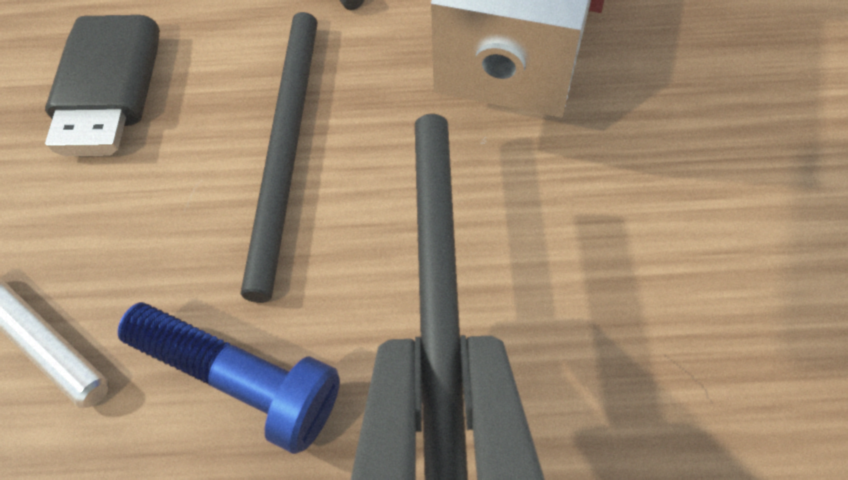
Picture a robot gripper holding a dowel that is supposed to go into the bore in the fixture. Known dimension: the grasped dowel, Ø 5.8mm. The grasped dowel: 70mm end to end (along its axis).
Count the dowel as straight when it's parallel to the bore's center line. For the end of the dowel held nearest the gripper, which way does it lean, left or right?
right

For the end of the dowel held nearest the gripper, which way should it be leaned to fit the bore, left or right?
left

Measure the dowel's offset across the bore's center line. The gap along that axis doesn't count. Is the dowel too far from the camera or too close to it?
Too far from the camera, by 5 mm.

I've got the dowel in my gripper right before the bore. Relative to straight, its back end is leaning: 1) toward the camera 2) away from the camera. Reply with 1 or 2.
1

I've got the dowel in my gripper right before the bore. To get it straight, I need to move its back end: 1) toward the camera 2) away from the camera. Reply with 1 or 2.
2

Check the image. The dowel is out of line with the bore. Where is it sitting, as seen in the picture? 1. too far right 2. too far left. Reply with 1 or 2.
2

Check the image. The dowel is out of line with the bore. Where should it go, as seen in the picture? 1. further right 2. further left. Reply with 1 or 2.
1
